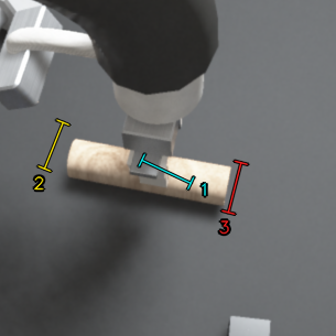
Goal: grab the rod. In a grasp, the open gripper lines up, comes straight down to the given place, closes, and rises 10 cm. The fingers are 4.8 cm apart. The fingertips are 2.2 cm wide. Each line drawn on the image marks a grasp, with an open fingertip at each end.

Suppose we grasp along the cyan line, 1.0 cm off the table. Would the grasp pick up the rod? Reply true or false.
false
